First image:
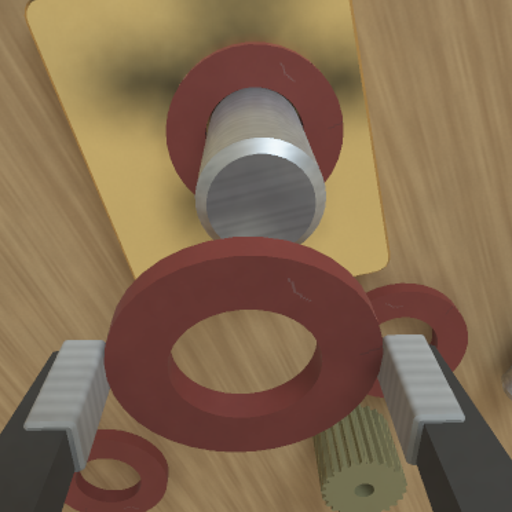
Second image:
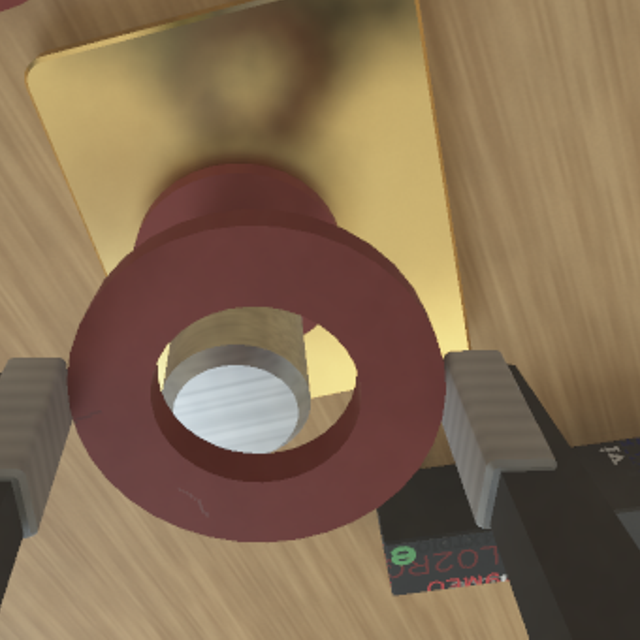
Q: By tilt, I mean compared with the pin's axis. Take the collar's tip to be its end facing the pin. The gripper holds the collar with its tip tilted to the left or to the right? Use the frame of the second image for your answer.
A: The tip is tilted to the right.
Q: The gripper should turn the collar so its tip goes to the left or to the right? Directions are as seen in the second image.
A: So the tip goes to the left.
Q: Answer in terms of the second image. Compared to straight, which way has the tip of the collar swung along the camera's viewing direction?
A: Away from the camera
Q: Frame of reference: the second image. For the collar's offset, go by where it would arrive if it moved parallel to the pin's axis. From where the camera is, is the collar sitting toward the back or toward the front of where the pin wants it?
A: front
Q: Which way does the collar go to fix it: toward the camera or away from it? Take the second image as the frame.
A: Away from the camera, 18.5 mm.
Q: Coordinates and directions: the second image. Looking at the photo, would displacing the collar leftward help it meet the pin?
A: Yes
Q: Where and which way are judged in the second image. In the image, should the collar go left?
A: Yes
